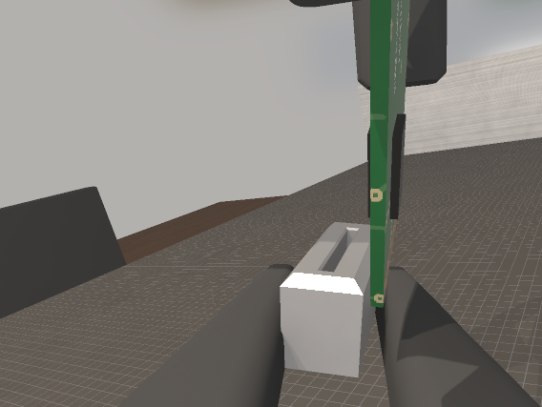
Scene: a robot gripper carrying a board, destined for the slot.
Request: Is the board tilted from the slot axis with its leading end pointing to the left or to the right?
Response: right
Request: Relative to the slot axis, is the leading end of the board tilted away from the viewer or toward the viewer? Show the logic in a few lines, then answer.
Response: If it were straight, the board would be seen about 72° from end-on
It's seen about 52° from end-on
Its rear end leans 72 - 52 = 20° toward the viewer, so its leading end points away from the viewer
Answer: away
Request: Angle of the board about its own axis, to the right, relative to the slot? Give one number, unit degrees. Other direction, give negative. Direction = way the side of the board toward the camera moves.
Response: 0
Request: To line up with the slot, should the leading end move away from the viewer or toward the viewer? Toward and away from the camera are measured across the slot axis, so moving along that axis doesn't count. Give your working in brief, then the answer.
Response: Leading end at [387, 247], slot at [341, 246]
Gap along the axis ≈ 4.5 mm
Pushed straight in, it lands at [384, 276]
Its miss has a component of 27.2 px toward the viewer
Scale that way ≈ 2.0 px/mm
Offset = 27.2 / 2.0 = 13.6 mm
Answer: away
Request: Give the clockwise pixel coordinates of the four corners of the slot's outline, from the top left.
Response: [347, 227], [357, 228], [333, 271], [320, 269]
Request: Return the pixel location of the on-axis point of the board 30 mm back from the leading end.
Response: [394, 11]
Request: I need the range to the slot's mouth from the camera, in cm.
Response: 7.9 cm
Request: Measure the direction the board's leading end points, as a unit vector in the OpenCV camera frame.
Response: [0.04, 0.73, 0.68]
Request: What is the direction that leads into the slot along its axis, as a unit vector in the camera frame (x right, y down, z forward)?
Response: [-0.04, 0.92, 0.39]
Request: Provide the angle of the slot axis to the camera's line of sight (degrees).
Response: 72°
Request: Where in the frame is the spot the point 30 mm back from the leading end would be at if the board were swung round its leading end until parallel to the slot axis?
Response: [406, 9]
